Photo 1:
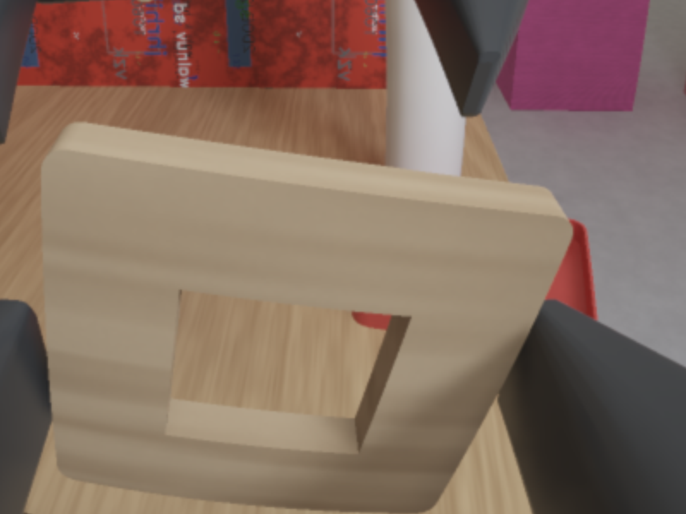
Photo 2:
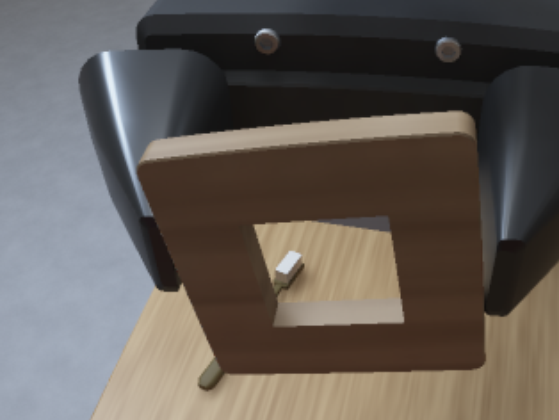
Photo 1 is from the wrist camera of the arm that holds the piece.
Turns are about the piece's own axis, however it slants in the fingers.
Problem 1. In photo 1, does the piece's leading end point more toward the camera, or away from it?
away
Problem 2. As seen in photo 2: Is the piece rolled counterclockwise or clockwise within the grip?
counterclockwise
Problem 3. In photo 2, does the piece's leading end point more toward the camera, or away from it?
toward
